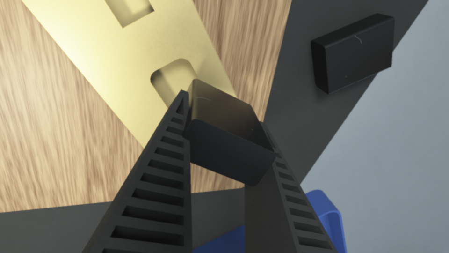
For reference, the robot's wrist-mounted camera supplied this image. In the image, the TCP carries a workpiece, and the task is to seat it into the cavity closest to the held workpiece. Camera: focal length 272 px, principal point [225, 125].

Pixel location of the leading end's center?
[217, 106]
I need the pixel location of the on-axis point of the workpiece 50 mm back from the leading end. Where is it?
[225, 147]
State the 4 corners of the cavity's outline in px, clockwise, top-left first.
[145, 75], [185, 54], [217, 113], [183, 132]
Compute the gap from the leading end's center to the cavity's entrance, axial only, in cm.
2.2 cm
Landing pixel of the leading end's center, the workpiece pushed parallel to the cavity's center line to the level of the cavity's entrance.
[208, 91]
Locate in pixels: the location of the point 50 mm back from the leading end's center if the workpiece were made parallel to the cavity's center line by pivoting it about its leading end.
[244, 154]
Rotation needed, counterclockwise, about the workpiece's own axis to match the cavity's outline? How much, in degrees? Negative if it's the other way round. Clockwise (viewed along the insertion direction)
-36
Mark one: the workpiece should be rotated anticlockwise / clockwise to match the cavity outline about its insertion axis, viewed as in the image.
clockwise
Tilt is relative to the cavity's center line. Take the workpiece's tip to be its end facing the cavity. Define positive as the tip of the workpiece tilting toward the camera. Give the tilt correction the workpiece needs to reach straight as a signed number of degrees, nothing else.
9
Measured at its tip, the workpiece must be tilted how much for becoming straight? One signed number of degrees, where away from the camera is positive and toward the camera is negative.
-9°
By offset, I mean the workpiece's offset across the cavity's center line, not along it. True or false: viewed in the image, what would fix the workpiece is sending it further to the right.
False
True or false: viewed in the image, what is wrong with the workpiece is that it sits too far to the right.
True
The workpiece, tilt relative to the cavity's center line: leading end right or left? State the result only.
Right
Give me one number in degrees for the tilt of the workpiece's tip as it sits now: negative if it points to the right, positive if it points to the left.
-8°
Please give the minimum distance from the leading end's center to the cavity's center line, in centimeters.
1.7 cm
